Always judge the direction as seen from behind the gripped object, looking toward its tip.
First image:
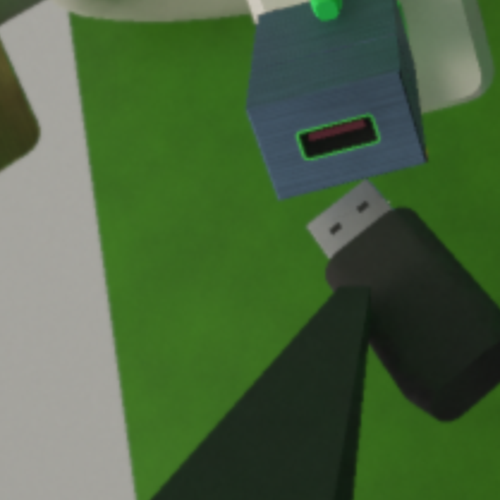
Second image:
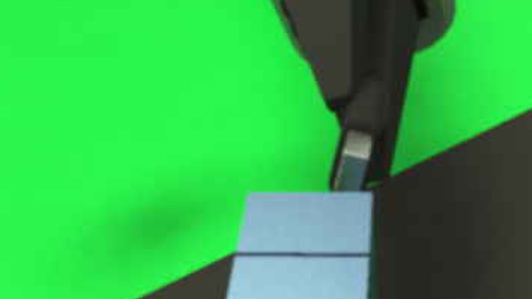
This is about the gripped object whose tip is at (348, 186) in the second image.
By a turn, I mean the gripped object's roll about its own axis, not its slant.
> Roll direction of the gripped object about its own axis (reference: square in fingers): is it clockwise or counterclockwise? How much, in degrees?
32 degrees counterclockwise
